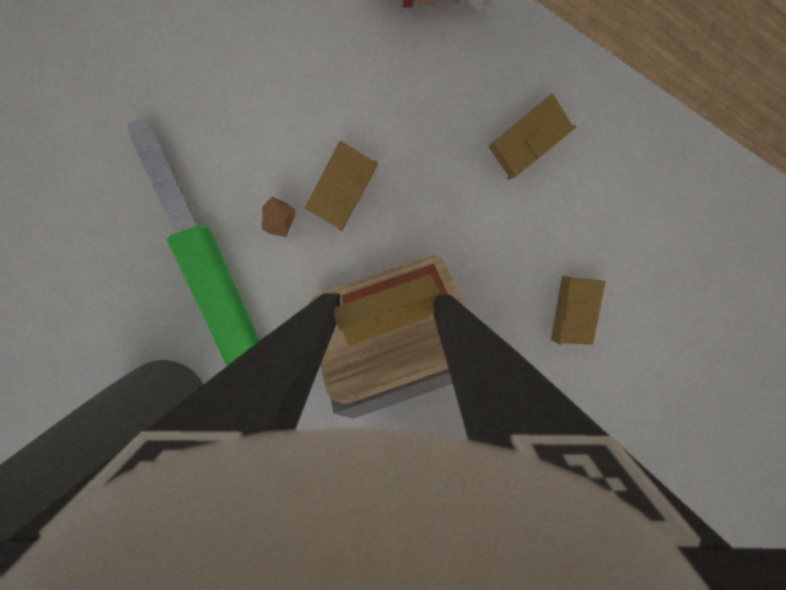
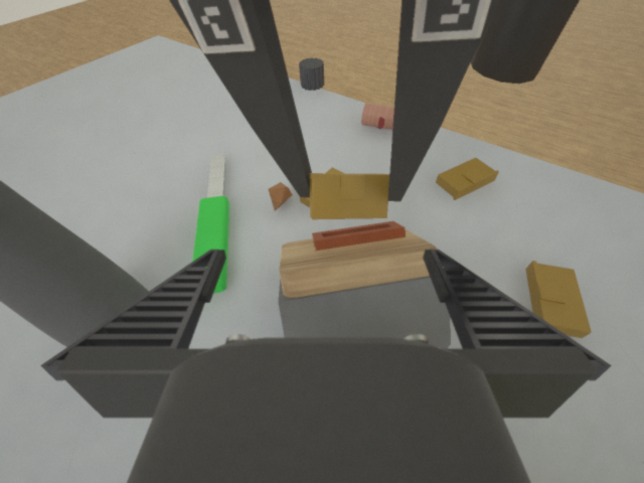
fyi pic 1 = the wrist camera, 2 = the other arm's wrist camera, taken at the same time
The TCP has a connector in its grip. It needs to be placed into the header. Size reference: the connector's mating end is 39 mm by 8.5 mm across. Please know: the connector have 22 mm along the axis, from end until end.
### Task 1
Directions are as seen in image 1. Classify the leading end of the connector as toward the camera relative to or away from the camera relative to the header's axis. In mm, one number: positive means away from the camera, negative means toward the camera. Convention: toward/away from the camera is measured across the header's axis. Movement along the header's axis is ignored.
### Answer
-17

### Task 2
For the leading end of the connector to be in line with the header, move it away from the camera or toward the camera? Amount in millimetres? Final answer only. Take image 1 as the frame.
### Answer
Away, 17 mm

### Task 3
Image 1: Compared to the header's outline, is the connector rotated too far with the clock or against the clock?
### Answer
against

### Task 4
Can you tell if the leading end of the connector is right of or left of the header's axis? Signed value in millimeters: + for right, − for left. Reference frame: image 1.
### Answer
-7

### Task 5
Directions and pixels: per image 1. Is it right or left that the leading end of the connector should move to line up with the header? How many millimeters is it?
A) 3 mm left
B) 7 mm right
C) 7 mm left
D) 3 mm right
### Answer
B

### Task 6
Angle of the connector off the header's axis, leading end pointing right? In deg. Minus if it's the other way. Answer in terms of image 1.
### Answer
-8

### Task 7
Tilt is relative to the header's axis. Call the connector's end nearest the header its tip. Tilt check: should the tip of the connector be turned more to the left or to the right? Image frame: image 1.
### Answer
right

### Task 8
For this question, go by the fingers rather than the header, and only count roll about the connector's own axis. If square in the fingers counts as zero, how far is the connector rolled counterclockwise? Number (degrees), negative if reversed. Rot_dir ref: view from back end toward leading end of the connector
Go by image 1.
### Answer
22

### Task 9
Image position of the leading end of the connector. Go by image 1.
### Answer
[387, 322]

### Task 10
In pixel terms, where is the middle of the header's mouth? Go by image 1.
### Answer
[393, 295]

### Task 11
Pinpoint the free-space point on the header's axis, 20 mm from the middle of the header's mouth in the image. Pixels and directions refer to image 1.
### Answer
[387, 276]

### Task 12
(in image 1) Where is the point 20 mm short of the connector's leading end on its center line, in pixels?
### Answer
[386, 302]

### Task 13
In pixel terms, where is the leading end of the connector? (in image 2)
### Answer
[348, 217]

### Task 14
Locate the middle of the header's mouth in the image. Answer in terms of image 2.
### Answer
[356, 230]

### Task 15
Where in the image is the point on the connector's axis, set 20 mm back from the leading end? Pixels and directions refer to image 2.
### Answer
[349, 177]

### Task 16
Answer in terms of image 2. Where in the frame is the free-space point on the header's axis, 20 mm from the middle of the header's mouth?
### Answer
[352, 195]

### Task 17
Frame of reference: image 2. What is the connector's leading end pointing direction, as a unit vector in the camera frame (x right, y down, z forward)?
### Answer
[-0.02, 0.97, 0.26]

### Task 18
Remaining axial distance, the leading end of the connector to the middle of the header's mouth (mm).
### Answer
11 mm

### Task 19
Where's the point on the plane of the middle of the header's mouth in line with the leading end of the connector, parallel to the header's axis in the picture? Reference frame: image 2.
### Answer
[350, 238]

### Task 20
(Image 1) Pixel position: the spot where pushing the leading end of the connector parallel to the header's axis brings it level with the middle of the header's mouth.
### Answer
[391, 330]

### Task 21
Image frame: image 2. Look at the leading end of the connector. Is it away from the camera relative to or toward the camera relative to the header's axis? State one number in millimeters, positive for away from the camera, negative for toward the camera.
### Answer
-18

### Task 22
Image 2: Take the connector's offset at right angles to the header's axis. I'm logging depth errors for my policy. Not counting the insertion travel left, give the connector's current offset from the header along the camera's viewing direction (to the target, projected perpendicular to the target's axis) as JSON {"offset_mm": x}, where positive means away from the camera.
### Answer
{"offset_mm": -18}
